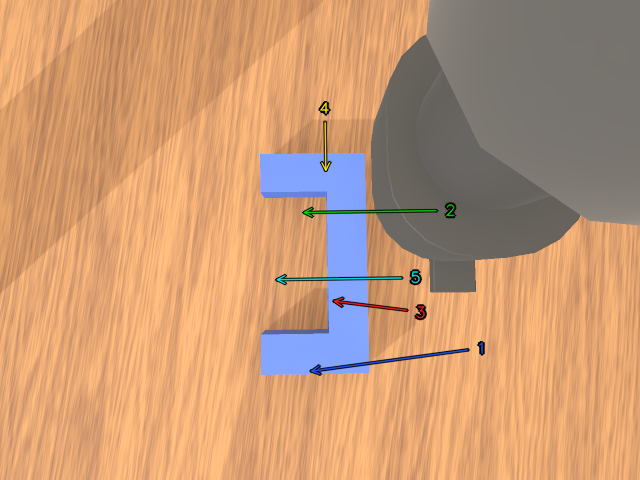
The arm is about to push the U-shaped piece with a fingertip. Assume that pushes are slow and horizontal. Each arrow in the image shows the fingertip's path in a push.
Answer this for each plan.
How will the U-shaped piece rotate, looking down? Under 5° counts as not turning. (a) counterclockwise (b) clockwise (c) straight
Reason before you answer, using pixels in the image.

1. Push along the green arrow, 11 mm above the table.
Center of mass: (326, 262)
Path: (436, 210) to (304, 212)
Looking along the push, its line passes 24 mm right of the center of mass.
Pushing on the right turns it counterclockwise.
Answer: a
